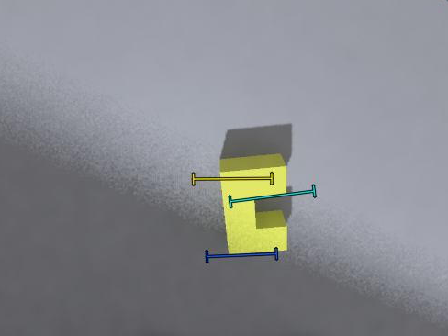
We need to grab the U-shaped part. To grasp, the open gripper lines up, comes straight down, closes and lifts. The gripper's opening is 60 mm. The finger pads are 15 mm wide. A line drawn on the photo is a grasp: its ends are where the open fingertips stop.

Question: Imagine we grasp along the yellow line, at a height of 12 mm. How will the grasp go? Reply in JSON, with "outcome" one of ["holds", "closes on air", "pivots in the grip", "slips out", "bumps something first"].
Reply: {"outcome": "bumps something first"}
